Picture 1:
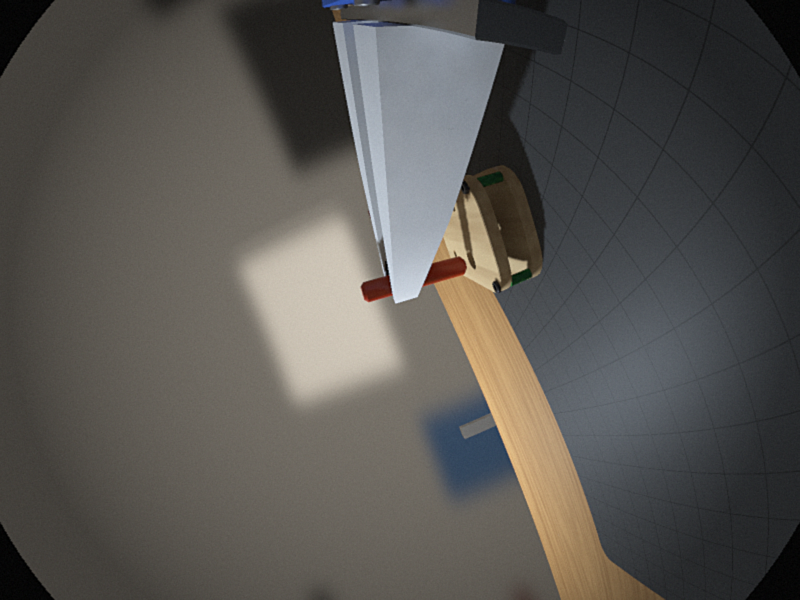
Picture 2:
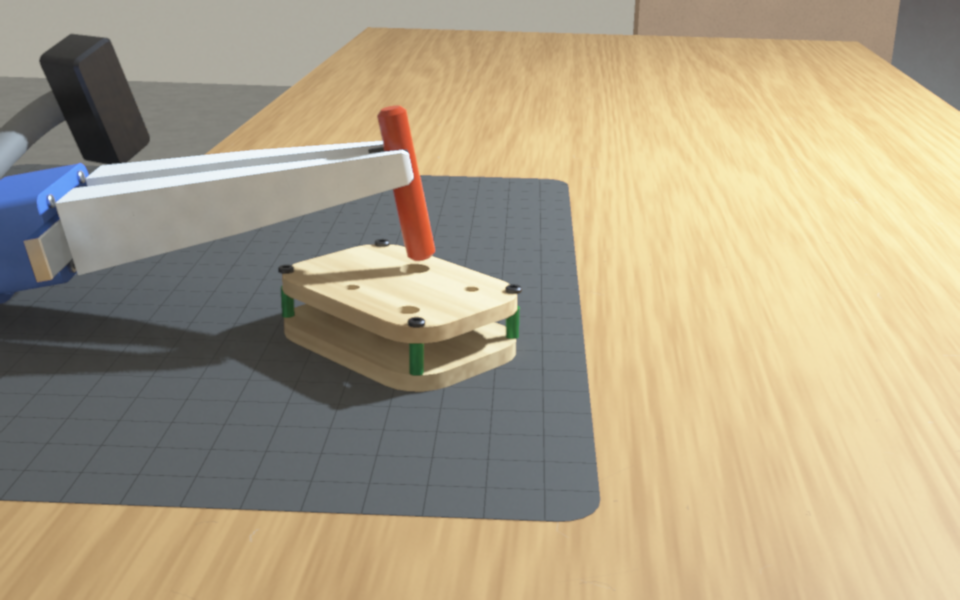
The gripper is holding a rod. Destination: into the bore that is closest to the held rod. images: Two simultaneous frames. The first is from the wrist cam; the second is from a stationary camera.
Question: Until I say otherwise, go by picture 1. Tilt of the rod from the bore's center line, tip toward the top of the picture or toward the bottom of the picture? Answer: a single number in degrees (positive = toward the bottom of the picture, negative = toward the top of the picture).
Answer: 6
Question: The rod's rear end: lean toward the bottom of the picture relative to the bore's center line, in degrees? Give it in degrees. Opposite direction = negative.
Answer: -6
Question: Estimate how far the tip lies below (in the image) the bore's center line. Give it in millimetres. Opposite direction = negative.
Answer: 1.3
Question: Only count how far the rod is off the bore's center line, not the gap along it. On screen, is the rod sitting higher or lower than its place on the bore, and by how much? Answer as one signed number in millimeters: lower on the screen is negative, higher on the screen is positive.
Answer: -1.3 mm
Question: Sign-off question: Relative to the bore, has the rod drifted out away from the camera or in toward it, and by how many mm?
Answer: Out away from the camera, 2.6 mm
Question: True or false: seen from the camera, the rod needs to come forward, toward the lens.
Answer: True
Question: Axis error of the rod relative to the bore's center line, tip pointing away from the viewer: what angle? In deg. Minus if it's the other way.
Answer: 10
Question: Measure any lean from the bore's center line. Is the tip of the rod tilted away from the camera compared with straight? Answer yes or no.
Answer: yes
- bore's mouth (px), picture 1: [471, 259]
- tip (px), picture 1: [463, 264]
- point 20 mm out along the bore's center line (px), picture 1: [438, 272]
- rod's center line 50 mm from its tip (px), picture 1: [377, 289]
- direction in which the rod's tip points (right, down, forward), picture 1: [0.95, -0.28, 0.17]
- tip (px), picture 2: [422, 258]
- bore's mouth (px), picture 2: [414, 268]
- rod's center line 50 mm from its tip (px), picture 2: [395, 129]
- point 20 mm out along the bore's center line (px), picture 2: [414, 217]
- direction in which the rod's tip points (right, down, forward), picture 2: [0.18, 0.92, 0.35]
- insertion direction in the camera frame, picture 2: [-0.02, 0.93, 0.35]
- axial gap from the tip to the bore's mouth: 4.3 mm
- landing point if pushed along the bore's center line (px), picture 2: [422, 268]
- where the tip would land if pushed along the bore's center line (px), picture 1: [470, 262]
